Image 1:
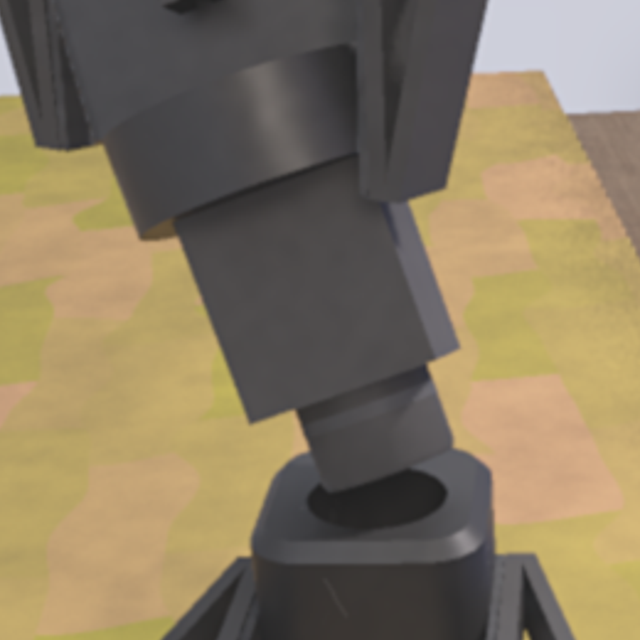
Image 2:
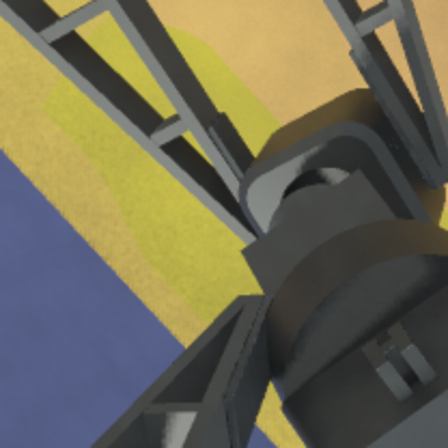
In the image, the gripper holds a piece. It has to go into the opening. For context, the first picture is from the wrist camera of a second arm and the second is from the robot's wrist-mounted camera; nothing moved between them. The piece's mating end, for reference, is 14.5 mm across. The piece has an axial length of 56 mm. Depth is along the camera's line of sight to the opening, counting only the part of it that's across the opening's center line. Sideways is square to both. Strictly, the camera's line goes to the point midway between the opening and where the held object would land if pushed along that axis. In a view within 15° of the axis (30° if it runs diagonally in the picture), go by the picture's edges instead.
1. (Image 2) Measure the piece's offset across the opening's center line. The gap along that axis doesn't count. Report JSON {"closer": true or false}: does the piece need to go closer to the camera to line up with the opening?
{"closer": true}

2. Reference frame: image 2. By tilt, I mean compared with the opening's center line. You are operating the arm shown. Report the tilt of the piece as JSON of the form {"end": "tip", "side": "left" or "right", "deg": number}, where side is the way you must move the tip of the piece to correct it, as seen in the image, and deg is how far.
{"end": "tip", "side": "right", "deg": 26}

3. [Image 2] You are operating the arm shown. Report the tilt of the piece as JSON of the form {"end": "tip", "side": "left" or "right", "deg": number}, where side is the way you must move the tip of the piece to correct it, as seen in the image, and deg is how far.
{"end": "tip", "side": "right", "deg": 26}
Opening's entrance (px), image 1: [377, 496]
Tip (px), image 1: [391, 468]
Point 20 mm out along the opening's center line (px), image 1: [363, 316]
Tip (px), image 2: [315, 227]
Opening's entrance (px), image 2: [329, 214]
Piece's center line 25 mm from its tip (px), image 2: [369, 308]
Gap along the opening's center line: 0.32 cm
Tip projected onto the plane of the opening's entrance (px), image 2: [319, 219]
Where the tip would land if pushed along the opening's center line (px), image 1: [393, 496]
